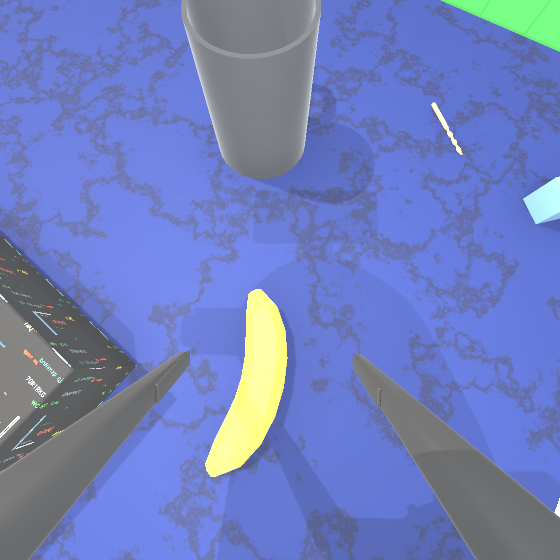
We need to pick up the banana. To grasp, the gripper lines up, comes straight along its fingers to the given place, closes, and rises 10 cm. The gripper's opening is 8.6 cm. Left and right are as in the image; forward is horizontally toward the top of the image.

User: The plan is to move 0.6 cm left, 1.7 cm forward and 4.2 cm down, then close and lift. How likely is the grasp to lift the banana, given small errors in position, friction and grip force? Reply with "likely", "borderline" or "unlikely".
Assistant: borderline

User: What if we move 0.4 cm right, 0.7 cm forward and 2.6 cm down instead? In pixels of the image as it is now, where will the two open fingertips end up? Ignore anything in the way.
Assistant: (210, 346) and (348, 348)

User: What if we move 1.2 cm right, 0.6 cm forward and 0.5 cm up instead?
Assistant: (211, 345) and (377, 348)

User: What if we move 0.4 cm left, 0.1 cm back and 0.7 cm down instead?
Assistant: (186, 359) and (342, 361)
